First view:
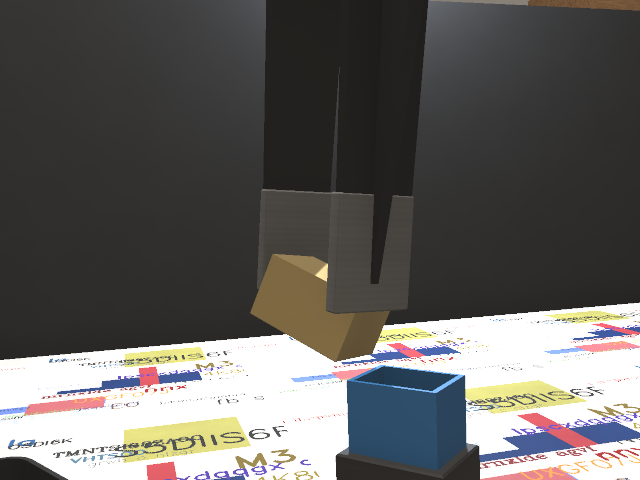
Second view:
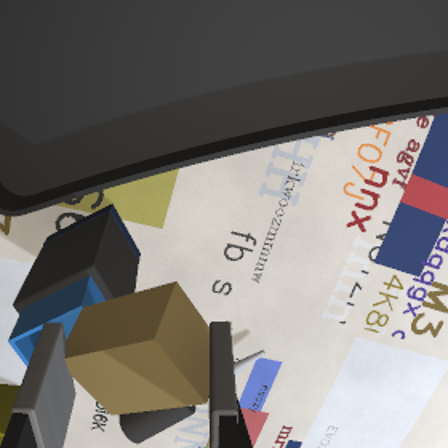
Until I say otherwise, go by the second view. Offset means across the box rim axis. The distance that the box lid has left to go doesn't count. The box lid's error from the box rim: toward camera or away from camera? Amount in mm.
Toward camera, 21.3 mm.

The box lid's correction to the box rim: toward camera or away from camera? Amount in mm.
Away from camera, 21.3 mm.

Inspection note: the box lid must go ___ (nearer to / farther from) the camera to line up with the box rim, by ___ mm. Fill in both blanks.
Farther from, 21.3 mm

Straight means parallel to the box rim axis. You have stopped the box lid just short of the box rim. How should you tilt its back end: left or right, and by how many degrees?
Right, 11°

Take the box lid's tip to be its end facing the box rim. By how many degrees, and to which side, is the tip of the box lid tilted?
11° to the right

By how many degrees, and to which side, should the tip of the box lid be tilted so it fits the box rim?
11° to the left

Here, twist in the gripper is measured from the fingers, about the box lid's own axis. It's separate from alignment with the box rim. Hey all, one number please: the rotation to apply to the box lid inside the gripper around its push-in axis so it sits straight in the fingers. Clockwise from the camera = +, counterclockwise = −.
30°

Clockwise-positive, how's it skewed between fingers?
-30°

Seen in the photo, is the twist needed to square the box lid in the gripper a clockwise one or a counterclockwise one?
It's a clockwise twist.

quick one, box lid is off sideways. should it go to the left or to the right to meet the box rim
to the left

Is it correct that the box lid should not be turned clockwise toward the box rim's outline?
No

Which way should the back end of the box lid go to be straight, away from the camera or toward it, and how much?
Toward the camera, 21 degrees.
